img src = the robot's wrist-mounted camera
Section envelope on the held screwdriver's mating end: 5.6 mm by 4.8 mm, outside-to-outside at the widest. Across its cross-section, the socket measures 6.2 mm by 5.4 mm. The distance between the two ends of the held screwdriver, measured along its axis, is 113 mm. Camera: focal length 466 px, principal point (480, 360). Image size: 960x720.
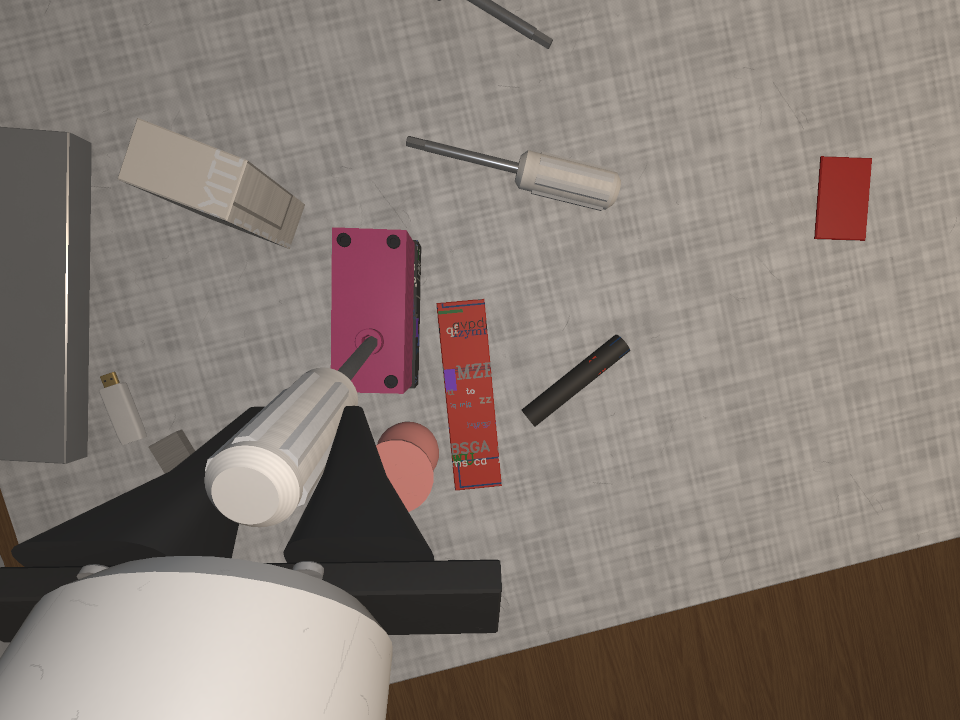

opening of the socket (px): (367, 341)
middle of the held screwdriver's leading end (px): (372, 341)
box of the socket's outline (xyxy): [361, 335, 374, 348]
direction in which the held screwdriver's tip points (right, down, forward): [0.00, -0.31, 0.95]
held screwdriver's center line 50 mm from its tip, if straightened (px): (340, 345)
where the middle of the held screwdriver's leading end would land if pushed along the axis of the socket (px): (373, 341)
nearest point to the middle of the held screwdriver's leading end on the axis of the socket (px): (366, 342)
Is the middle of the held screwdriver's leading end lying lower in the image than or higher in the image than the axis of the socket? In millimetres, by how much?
higher, 0.1 mm
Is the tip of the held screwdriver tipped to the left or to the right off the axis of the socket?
right
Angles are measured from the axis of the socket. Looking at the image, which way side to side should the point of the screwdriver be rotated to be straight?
Left
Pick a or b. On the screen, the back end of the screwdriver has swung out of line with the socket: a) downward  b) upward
a
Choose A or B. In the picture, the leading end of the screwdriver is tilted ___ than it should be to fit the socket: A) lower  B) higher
B
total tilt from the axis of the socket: 14°
